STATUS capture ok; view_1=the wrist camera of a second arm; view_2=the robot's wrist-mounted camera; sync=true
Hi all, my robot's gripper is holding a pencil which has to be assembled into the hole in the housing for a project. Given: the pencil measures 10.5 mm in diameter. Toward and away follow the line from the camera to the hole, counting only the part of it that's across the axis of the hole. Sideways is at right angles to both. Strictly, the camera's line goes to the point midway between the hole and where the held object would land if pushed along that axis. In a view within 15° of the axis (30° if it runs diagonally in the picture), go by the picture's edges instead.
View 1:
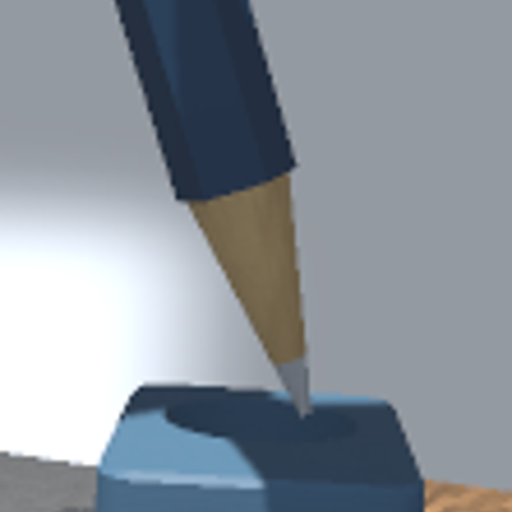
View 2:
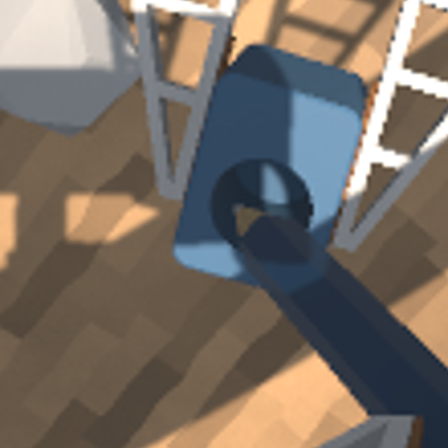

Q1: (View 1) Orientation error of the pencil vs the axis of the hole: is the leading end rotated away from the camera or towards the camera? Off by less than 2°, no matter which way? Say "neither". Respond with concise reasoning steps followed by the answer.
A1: If it were straight, the pencil would be seen about 78° from end-on
It's seen about 74° from end-on
Its rear end leans 78 - 74 = 4° towards the camera, so its leading end points away from the camera
Final answer: away
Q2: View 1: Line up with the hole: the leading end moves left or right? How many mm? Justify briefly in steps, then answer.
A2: Leading end at (305, 413), hole at (262, 419)
Gap along the axis ≈ 0.6 mm
Pushed straight in, it lands at (305, 420)
Its miss has a component of 43.2 px right
Scale that way ≈ 11.5 px/mm
Offset = 43.2 / 11.5 = 3.8 mm
Final answer: left, 3.8 mm
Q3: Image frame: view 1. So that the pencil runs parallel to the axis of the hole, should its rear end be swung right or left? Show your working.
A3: Leading end at (305, 413)
30 mm back along its center line: (204, 75)
If it were straight, that would be at (329, 61)
The difference has a component of 123.5 px left
At about 12.03 px/mm, that's 123.5 / 12.03 = 10.3 mm
Its rear end leans asin(10.3 / 30) = 20° that way, so its leading end points right
Final answer: right
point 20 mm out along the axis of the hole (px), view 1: (276, 186)
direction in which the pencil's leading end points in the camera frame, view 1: [0.28, 0.93, 0.24]
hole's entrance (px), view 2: (261, 208)
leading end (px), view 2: (237, 208)
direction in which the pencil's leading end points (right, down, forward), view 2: [-0.43, -0.32, 0.84]
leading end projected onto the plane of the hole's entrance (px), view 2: (237, 207)
